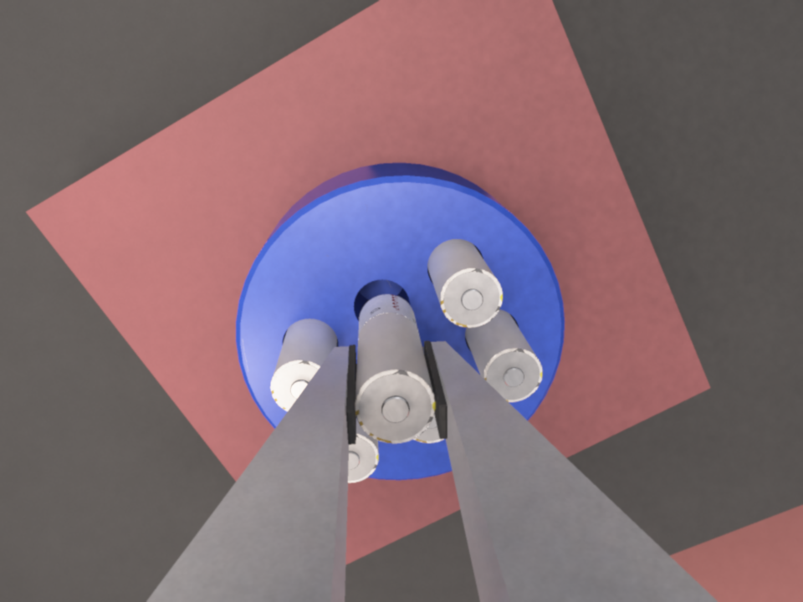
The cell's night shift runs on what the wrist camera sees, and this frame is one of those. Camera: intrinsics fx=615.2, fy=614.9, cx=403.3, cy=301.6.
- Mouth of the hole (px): (382, 306)
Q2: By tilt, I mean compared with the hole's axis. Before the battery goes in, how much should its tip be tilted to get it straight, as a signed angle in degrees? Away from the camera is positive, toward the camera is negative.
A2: -4°
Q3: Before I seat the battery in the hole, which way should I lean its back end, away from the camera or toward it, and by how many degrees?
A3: Away from the camera, by 4 degrees.
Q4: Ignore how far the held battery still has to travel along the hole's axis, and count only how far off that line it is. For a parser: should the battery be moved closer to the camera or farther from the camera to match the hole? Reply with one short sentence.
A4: It should be moved closer to the camera.
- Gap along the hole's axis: 12.2 mm
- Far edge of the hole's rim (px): (384, 332)
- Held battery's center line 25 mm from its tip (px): (389, 347)
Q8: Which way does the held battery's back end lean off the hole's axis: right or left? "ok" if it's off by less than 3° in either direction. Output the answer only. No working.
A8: ok
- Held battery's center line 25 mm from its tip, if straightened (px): (390, 352)
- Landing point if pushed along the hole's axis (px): (385, 308)
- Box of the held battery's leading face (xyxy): [359, 294, 414, 346]
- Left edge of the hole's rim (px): (353, 308)
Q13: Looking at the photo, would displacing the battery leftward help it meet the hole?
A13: Yes
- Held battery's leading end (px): (387, 320)
